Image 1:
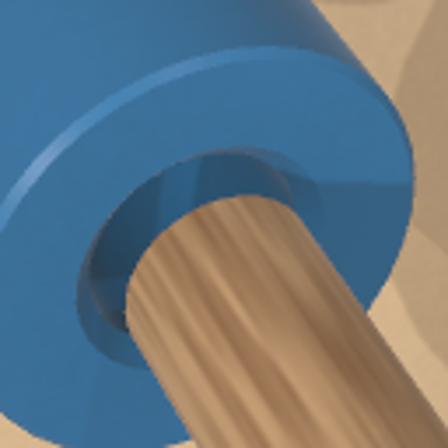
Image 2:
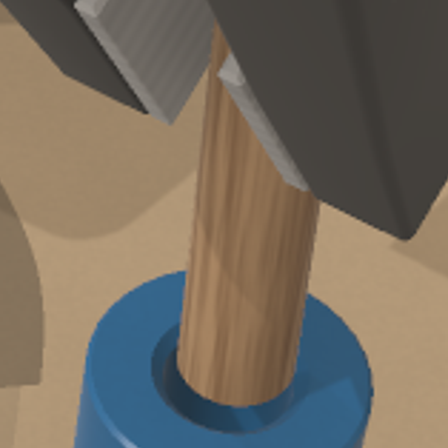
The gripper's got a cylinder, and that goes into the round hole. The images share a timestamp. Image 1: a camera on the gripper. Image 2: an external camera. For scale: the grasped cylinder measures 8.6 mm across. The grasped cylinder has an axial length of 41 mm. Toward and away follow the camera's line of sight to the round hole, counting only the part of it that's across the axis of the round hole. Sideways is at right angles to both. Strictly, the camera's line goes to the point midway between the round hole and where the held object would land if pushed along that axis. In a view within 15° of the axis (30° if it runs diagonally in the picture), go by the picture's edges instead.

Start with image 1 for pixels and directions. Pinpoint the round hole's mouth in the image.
(202, 260)
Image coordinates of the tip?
(219, 281)
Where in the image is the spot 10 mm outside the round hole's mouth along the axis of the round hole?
(301, 409)
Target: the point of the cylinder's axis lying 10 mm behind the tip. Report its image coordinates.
(314, 428)
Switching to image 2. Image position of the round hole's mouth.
(230, 372)
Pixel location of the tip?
(236, 360)
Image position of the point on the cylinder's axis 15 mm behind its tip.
(254, 219)
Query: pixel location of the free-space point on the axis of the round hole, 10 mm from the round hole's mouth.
(247, 281)
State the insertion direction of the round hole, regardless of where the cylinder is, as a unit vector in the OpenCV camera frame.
[-0.07, 0.66, 0.74]
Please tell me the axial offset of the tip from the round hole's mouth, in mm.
1.3
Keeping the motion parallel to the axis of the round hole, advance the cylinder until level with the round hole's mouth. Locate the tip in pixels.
(234, 372)
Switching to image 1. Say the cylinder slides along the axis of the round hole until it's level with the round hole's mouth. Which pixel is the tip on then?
(207, 262)
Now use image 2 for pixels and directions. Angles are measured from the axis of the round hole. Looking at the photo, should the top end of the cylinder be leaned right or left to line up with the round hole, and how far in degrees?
Right, 2.1°
